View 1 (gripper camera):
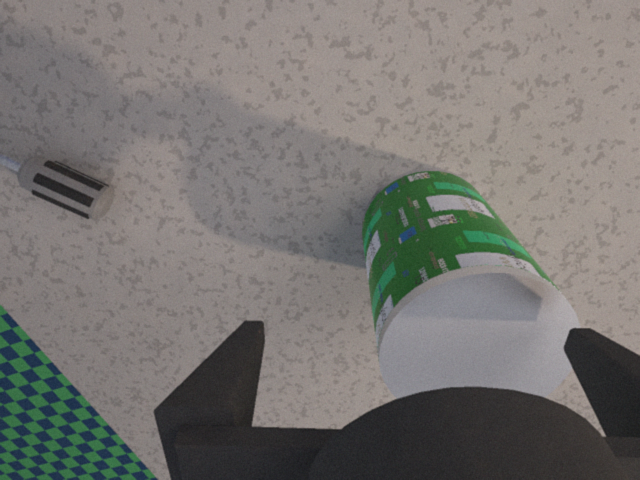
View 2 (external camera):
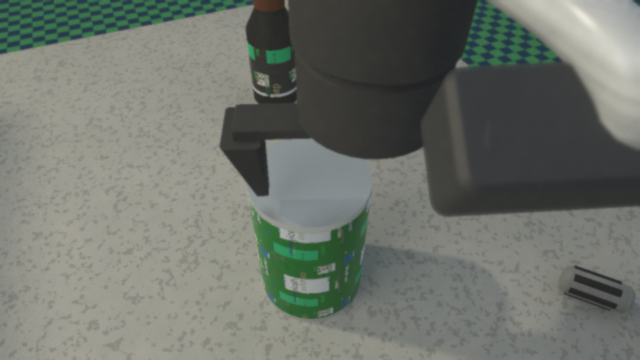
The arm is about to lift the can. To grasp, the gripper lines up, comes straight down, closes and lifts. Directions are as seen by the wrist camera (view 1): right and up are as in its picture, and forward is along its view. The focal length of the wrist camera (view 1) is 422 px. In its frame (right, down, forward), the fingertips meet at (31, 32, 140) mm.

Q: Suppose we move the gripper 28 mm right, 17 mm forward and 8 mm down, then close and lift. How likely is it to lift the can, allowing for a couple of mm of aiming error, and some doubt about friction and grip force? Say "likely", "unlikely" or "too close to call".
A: too close to call

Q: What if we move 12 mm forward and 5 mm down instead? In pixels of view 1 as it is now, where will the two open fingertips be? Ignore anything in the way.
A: (268, 338) and (547, 345)

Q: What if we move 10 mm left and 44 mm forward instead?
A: (255, 309) and (484, 314)

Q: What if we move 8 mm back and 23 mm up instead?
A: (261, 263) and (581, 270)

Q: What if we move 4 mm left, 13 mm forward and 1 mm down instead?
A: (257, 327) and (534, 334)
